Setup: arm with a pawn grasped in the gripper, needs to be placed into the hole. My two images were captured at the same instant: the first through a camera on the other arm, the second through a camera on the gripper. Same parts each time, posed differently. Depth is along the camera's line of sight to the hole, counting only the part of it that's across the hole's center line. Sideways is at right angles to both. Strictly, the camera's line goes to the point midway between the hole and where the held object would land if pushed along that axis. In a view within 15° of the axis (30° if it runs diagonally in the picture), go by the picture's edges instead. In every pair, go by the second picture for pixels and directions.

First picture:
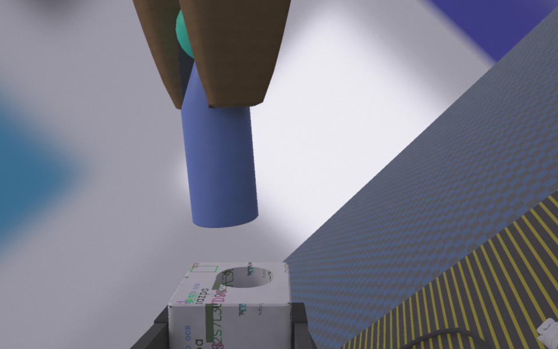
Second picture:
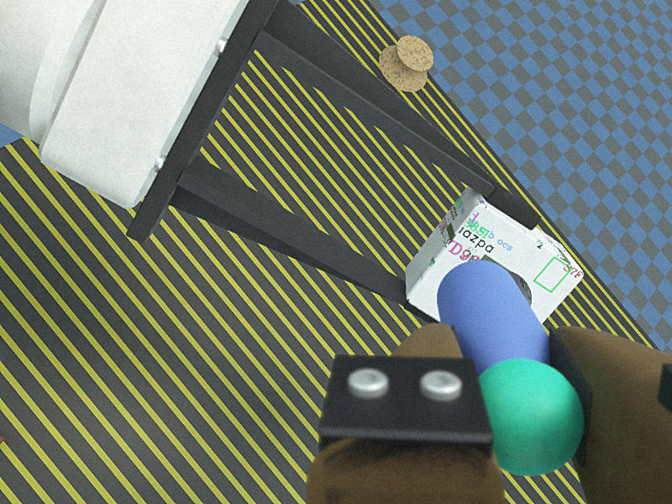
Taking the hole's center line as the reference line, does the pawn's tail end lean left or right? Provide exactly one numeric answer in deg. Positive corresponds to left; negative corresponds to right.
-1.7
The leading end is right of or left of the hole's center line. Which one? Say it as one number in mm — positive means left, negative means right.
4.7

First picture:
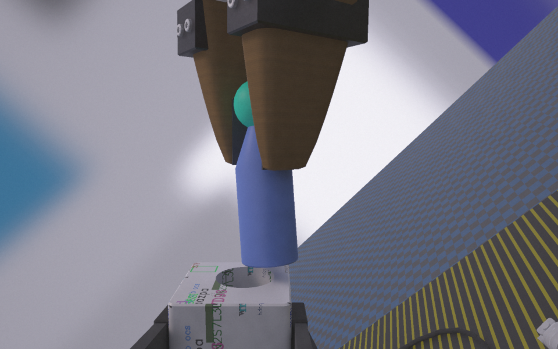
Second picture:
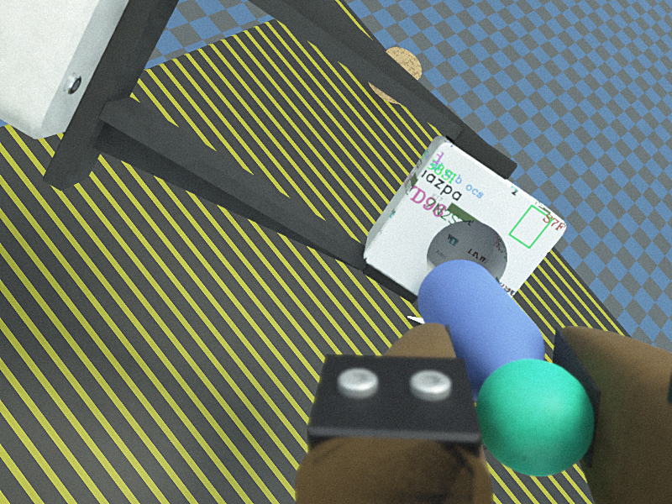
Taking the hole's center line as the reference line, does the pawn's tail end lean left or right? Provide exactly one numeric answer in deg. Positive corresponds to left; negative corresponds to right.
-6.6
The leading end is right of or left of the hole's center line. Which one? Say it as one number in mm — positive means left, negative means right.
5.3

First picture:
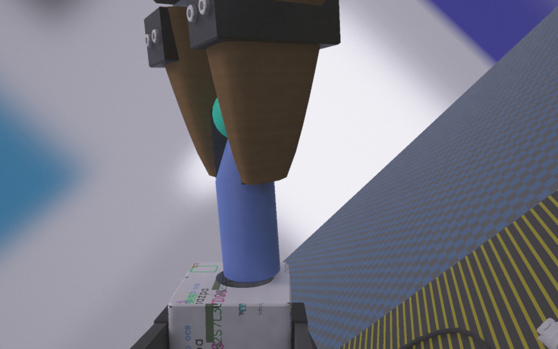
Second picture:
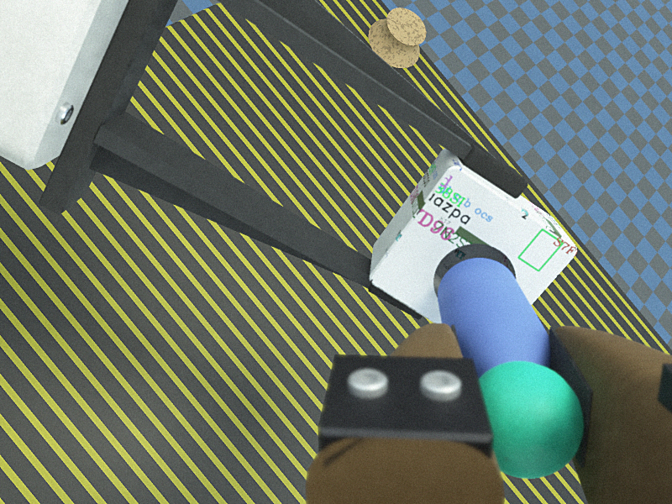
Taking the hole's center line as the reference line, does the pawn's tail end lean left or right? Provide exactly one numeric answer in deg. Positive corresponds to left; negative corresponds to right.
-1.5

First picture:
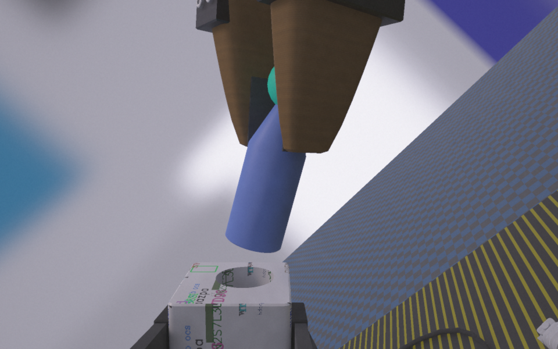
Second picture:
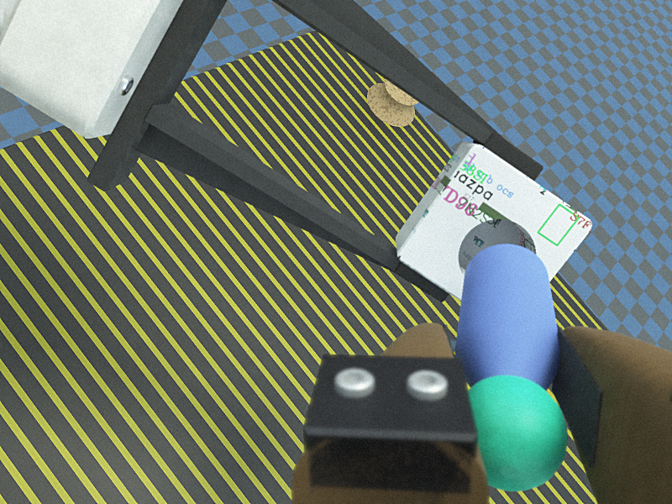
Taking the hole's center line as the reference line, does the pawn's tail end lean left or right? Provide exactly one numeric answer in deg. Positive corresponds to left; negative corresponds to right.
10.0
